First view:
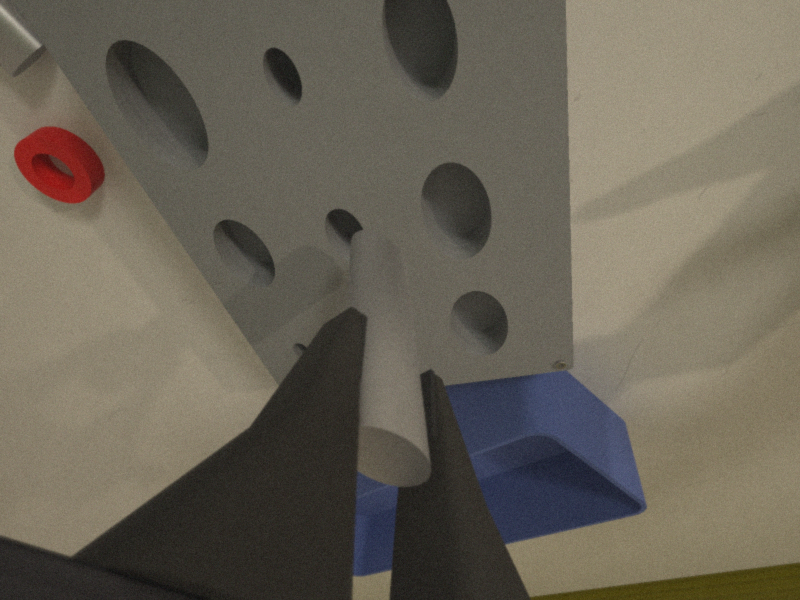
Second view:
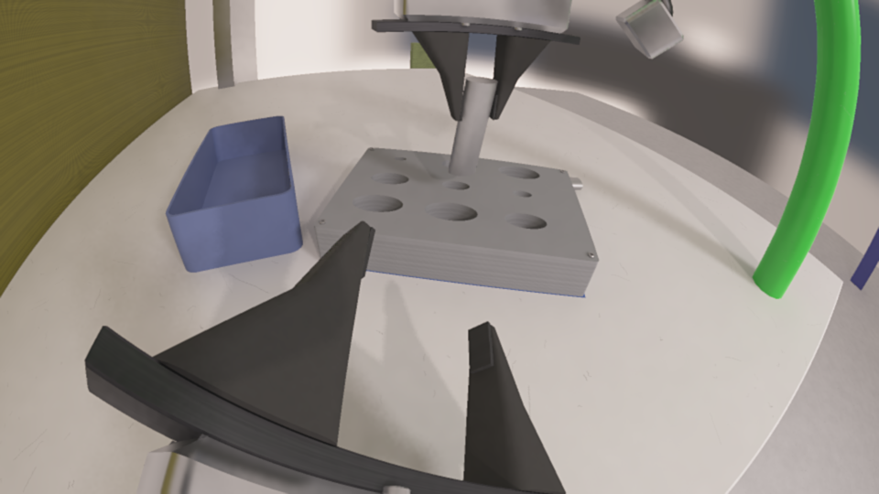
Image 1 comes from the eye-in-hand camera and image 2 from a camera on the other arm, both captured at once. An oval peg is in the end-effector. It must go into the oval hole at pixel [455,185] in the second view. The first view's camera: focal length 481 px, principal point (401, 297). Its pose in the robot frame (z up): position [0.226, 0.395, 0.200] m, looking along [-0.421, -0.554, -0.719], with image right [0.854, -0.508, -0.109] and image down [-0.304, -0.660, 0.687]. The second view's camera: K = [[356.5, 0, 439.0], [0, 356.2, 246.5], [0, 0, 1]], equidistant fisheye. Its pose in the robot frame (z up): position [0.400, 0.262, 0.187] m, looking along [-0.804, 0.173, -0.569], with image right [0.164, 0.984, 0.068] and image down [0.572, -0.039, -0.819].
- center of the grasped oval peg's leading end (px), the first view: (379, 256)
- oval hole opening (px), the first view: (346, 236)
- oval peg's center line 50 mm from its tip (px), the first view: (383, 371)
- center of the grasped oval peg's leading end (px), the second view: (461, 171)
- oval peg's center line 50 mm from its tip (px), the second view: (475, 110)
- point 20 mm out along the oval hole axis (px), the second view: (457, 163)
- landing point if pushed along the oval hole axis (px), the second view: (459, 195)
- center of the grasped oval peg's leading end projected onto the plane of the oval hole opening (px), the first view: (383, 218)
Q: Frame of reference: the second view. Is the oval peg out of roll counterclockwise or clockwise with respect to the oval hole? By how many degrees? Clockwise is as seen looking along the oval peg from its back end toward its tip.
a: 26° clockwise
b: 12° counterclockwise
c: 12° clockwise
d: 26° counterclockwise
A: d
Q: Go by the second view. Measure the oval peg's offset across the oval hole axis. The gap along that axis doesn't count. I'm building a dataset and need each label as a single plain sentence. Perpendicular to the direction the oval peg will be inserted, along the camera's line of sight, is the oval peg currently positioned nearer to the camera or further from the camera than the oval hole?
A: It is positioned nearer to the camera.
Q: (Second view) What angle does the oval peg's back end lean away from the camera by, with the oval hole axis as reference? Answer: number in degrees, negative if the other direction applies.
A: -7
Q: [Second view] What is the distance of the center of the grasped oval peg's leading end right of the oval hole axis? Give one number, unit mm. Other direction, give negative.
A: +3.4
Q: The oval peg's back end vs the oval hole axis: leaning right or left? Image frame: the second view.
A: right
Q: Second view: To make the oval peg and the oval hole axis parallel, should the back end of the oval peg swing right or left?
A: left
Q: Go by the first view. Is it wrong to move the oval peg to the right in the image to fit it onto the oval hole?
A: Yes
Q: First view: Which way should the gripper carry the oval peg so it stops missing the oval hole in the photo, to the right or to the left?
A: It should carry it to the left.
